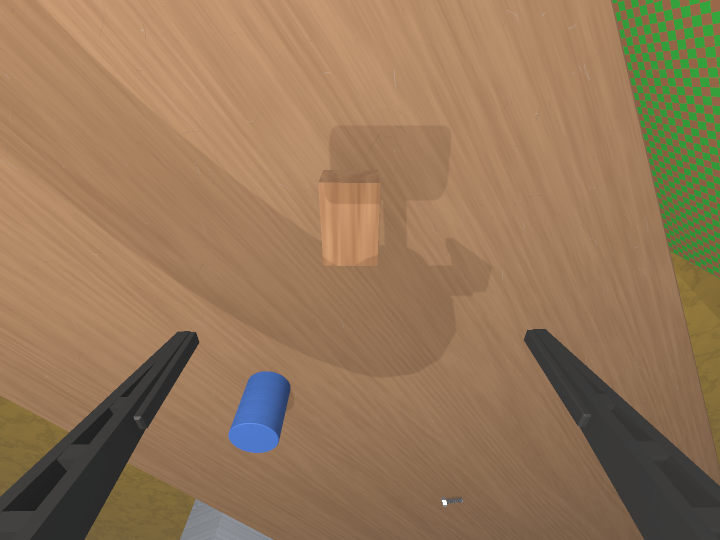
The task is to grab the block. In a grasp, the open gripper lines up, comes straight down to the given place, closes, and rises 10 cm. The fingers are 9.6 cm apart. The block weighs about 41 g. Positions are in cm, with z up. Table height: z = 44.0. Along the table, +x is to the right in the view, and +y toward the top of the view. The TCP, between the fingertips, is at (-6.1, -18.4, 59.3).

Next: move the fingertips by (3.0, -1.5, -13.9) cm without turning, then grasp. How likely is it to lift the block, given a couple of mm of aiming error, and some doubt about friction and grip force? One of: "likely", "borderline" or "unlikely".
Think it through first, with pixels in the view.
Open fingertips: (333, 214) and (473, 212)
Their height above the table: 1.3 cm
Way in: a finger hits the block at (329, 226).
Answer: unlikely
